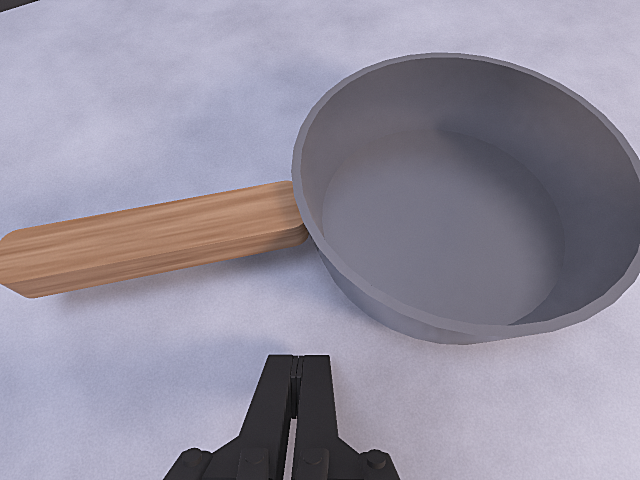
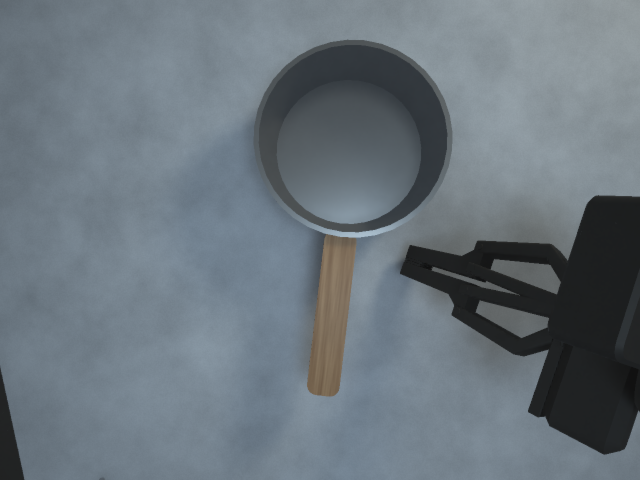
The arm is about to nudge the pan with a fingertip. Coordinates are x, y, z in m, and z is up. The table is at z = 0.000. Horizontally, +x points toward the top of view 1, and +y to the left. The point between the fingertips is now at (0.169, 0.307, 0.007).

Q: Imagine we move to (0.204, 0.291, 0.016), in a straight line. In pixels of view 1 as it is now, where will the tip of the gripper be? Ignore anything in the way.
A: (338, 277)

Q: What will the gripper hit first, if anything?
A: The pan
